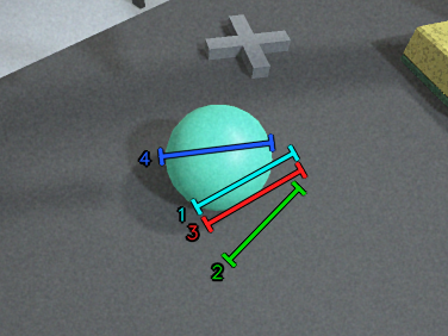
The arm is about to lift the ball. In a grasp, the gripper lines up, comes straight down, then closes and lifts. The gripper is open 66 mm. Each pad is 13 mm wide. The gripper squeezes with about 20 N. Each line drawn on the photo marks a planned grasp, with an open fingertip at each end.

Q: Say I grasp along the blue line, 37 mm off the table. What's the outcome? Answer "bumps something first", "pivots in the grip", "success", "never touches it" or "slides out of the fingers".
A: success
